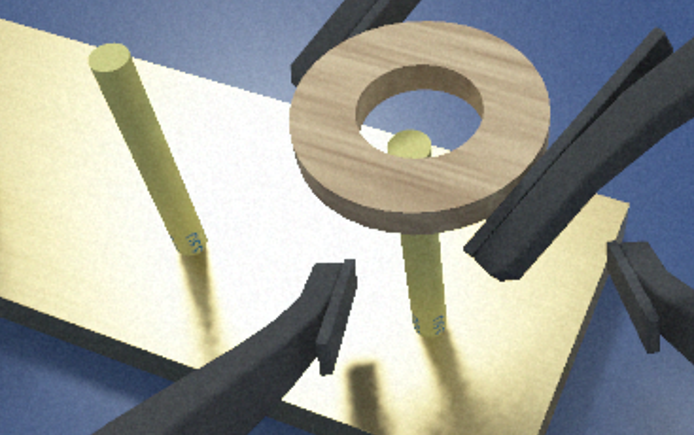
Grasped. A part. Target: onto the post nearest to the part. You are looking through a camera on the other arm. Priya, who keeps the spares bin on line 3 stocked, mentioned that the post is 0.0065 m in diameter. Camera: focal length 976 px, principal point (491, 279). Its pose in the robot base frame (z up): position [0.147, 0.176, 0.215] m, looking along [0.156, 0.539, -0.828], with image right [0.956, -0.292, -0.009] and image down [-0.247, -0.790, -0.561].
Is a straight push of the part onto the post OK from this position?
Yes. It's lined up and straight, so slide it straight on.
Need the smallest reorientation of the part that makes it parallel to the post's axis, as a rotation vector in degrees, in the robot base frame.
[0, 0, 0]
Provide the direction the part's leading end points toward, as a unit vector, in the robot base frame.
[0.00, 0.00, -1.00]
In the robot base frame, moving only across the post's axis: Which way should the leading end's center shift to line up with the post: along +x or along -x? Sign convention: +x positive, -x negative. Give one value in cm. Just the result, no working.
-0.19
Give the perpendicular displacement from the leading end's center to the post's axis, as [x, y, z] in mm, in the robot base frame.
[-1.9, 0.8, 0.0]
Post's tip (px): (409, 146)
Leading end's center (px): (422, 134)
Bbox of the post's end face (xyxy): [387, 129, 431, 163]
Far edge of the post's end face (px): (407, 129)
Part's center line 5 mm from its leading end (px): (419, 110)
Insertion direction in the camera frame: [0.01, 0.56, 0.83]
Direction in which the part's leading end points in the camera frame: [0.01, 0.56, 0.83]
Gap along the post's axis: 0.27 cm
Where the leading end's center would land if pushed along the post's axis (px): (423, 147)
